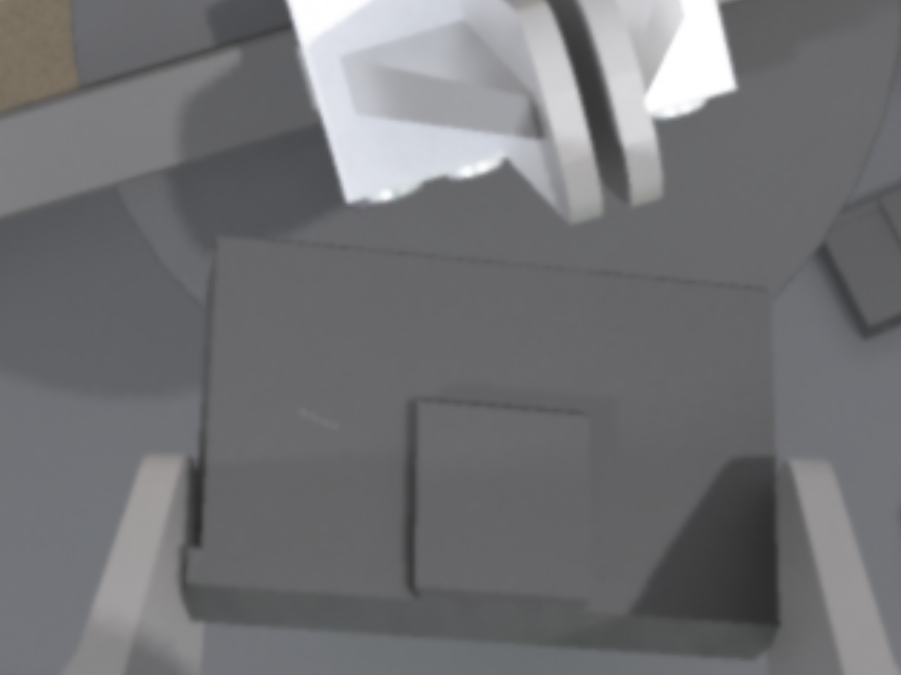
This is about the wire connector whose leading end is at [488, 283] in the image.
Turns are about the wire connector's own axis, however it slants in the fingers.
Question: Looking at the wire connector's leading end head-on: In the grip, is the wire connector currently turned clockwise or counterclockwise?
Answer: counterclockwise

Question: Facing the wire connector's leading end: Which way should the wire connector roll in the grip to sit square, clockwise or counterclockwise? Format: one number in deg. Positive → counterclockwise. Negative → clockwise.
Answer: -11.7
